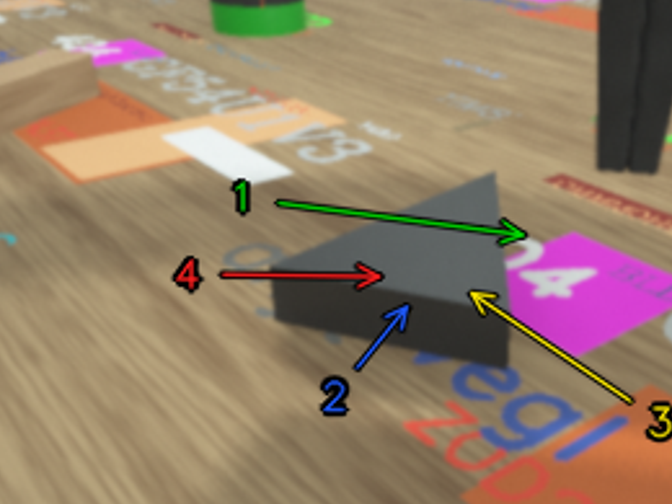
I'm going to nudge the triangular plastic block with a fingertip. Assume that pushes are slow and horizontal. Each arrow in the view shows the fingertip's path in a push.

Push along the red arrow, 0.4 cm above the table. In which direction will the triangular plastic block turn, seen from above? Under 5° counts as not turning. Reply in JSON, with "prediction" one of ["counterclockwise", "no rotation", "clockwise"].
{"prediction": "counterclockwise"}
